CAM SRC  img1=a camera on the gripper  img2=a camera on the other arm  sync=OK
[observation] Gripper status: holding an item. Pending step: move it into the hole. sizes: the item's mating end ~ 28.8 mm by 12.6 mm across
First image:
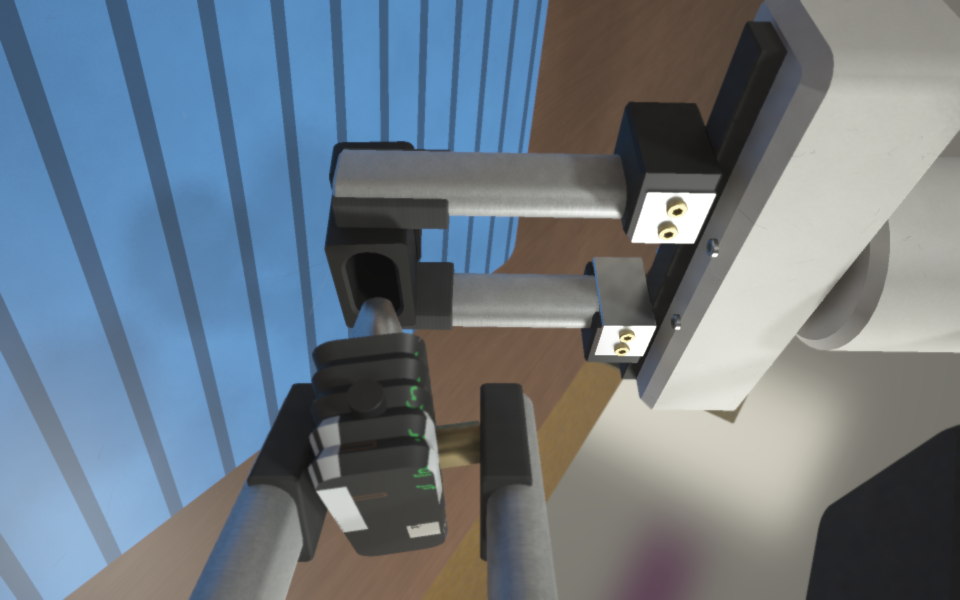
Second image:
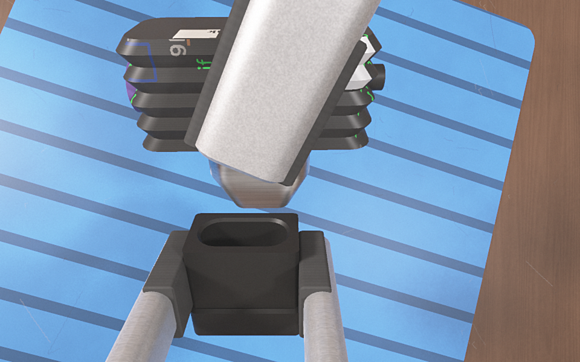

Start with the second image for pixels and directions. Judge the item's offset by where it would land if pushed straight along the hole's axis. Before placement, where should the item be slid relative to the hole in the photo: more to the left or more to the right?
It should be slid more to the left.
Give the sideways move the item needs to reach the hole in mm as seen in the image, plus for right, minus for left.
-6.6 mm
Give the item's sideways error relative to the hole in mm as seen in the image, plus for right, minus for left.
+6.6 mm
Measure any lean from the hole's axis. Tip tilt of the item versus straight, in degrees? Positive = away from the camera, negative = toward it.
+5°
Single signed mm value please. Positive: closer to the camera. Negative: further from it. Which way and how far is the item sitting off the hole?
4.1
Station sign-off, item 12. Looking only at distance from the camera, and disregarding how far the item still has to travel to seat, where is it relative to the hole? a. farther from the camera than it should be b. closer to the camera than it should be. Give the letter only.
b
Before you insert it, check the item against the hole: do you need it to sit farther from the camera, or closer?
Farther
